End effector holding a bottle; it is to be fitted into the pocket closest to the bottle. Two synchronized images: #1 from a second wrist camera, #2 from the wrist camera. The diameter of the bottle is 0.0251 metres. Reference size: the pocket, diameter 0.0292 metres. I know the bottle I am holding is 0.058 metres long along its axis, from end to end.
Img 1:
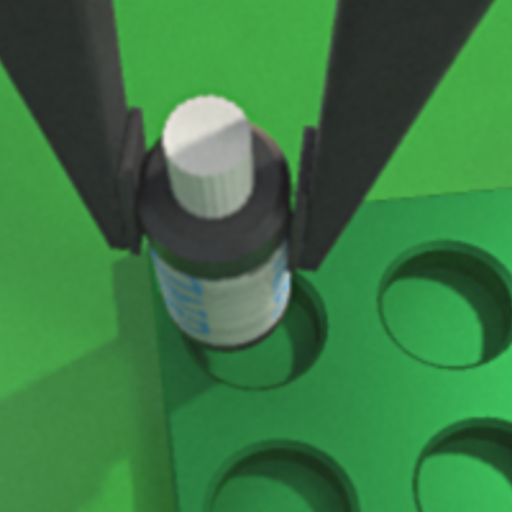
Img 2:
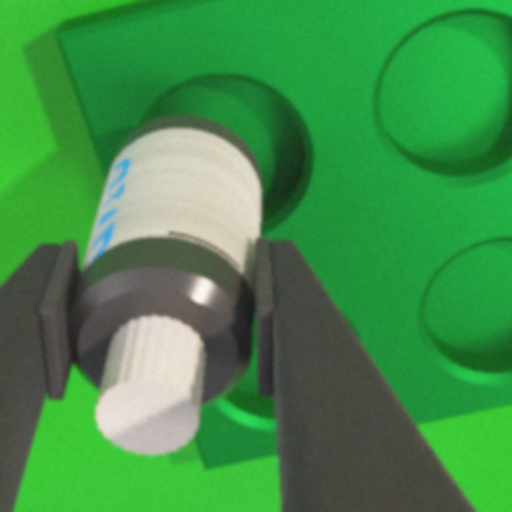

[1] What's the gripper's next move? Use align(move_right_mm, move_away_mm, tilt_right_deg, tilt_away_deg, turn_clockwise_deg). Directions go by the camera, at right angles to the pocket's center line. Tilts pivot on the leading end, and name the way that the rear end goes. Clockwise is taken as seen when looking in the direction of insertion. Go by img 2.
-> align(5.9, -0.1, 2, -8, 0)
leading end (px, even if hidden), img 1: (228, 298)
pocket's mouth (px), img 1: (254, 323)
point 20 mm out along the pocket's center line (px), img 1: (258, 271)
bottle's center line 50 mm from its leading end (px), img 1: (210, 167)
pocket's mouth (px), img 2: (222, 161)
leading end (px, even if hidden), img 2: (187, 175)
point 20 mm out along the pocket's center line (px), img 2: (221, 207)
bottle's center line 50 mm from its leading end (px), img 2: (154, 373)
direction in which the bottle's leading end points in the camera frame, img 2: [0.04, -0.55, 0.83]
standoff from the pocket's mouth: 7.9 mm
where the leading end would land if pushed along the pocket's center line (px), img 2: (189, 158)
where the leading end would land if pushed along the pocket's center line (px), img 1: (227, 317)
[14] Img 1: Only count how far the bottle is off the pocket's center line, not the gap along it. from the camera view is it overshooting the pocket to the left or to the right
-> to the left
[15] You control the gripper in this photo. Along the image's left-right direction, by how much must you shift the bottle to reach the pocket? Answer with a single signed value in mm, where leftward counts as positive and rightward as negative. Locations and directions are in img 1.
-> -5.8 mm
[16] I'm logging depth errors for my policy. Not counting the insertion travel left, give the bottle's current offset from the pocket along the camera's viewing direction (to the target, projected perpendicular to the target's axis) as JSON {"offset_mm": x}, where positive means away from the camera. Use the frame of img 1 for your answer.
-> {"offset_mm": 1.0}
